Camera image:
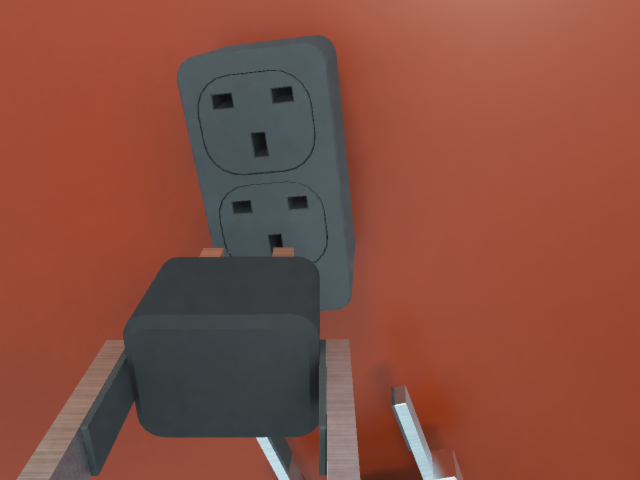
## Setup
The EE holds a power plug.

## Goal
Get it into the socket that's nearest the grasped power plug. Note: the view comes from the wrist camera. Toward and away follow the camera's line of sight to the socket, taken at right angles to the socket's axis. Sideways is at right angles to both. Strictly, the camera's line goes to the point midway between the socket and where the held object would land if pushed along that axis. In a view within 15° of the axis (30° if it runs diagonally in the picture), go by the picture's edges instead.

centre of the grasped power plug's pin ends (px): (251, 279)
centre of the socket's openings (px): (273, 227)
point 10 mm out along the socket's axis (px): (268, 238)
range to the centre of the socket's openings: 21.1 cm
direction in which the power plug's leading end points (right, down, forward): [0.01, -0.40, 0.92]
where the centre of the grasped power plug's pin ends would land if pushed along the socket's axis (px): (273, 228)
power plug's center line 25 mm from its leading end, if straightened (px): (232, 321)
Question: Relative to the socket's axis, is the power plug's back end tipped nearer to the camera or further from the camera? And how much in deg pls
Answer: nearer, 2 degrees
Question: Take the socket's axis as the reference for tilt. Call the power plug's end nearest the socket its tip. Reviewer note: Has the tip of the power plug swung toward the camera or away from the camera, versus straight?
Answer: The tip has swung 2° away from the camera.
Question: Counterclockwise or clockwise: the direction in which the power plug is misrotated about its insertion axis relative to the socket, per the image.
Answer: clockwise
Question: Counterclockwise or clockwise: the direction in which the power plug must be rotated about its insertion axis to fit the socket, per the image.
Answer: counterclockwise
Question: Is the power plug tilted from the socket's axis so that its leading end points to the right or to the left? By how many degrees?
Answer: left, 4 degrees
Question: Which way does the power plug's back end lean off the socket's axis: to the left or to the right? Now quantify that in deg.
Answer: right, 4 degrees
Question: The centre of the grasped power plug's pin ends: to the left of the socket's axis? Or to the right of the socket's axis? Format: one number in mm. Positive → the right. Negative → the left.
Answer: 0
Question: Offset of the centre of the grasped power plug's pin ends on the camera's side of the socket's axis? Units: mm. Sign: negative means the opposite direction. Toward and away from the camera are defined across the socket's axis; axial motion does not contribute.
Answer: 0
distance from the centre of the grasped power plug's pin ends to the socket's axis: 0 mm
